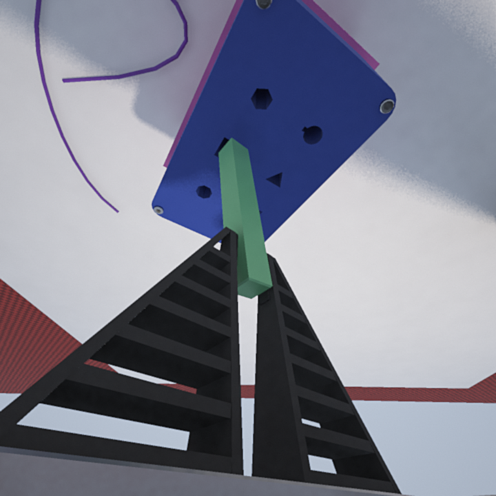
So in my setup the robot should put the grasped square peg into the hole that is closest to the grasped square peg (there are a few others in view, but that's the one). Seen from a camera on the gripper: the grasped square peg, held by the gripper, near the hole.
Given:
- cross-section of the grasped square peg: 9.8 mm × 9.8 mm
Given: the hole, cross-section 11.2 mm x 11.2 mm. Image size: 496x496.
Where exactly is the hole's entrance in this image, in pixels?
(228, 152)
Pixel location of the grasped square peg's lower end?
(233, 150)
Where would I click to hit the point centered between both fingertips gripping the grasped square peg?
(248, 246)
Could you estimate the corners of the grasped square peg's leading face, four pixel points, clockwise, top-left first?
(231, 138), (246, 149), (234, 161), (220, 152)
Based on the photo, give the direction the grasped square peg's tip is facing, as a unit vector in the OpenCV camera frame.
[-0.10, -0.79, 0.60]
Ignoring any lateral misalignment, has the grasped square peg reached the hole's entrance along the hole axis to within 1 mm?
No
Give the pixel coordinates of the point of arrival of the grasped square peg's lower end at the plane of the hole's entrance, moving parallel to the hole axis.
(234, 143)
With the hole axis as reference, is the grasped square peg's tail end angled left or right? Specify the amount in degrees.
8.9 deg right
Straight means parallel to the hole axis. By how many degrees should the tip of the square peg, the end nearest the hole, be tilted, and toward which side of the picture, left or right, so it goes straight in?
8.9° to the right
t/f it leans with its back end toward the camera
false
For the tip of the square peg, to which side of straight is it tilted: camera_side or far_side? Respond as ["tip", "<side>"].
["tip", "camera_side"]
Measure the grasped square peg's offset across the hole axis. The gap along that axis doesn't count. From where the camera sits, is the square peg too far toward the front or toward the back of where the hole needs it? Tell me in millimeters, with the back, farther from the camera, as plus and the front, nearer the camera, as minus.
-5.0 mm
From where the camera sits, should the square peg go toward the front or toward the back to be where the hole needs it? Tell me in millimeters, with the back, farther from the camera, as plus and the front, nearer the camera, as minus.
+5.0 mm
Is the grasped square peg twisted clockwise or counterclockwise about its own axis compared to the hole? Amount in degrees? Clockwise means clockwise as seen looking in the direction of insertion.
9.1 deg clockwise
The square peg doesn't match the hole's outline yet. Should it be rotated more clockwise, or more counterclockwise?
It should be rotated more counterclockwise.
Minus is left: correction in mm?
-1.9 mm
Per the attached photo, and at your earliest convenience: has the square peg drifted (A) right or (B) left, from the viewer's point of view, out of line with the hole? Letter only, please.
A
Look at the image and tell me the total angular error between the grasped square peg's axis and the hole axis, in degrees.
9.7
